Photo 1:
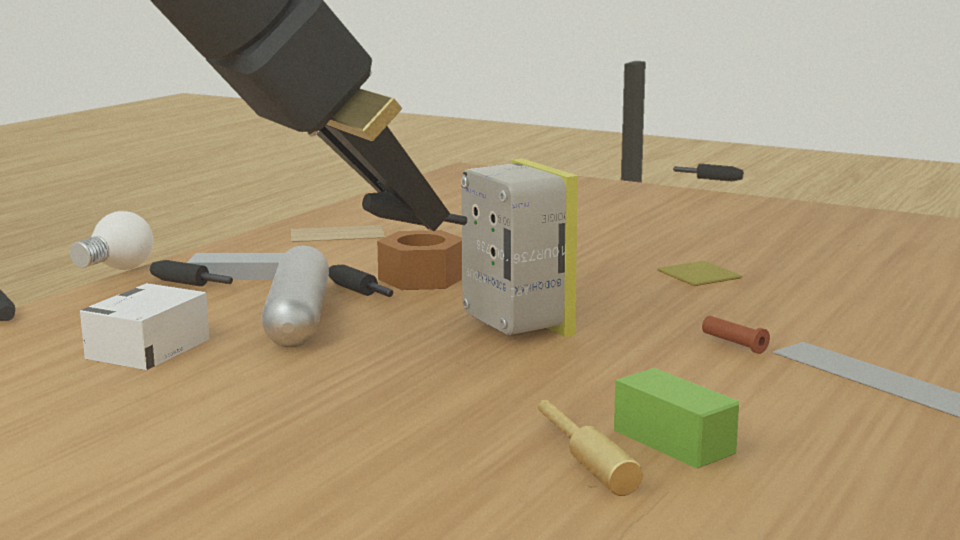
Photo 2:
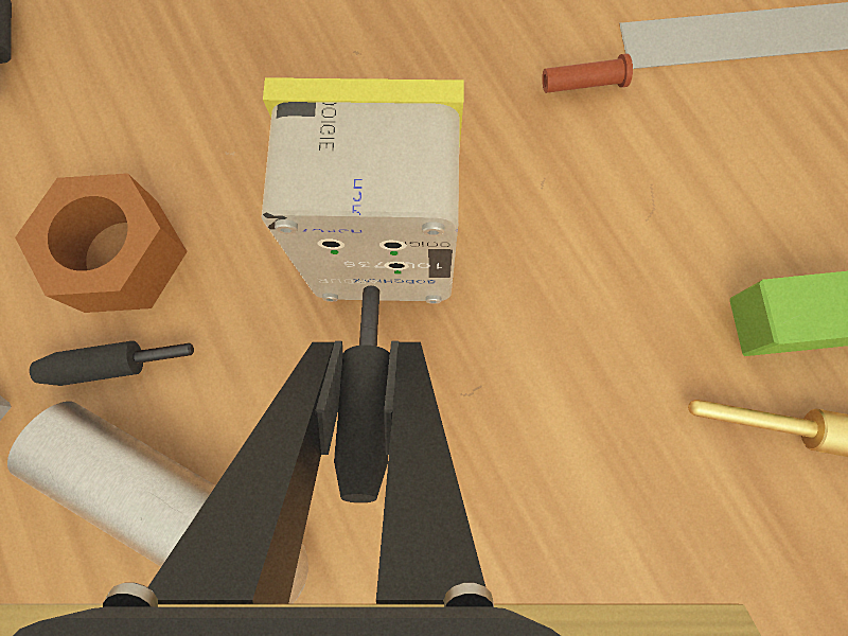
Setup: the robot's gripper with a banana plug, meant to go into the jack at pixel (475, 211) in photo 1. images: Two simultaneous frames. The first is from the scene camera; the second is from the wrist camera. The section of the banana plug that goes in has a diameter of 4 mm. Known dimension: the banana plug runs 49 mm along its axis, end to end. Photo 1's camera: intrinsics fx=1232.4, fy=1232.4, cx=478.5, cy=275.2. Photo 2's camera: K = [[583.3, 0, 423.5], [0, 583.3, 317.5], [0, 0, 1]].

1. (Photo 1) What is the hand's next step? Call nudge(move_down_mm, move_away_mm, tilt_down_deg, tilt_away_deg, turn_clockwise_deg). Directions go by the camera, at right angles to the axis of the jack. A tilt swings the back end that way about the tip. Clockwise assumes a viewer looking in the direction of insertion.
nudge(-3.5, 9.5, 16, 6, 0)

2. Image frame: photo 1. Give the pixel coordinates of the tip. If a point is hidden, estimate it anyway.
(465, 221)

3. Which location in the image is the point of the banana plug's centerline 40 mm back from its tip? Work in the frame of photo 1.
(385, 205)

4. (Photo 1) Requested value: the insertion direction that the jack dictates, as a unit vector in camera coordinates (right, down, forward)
[0.86, -0.15, 0.48]

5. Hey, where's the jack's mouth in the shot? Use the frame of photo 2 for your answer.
(331, 244)

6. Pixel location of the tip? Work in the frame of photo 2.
(371, 288)

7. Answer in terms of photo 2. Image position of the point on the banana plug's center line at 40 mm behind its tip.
(361, 453)

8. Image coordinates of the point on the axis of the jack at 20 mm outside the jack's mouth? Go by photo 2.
(325, 325)

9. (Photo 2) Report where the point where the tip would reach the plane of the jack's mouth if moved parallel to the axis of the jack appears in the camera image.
(373, 245)

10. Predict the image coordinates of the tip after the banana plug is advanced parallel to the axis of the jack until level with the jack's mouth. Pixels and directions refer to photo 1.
(487, 217)
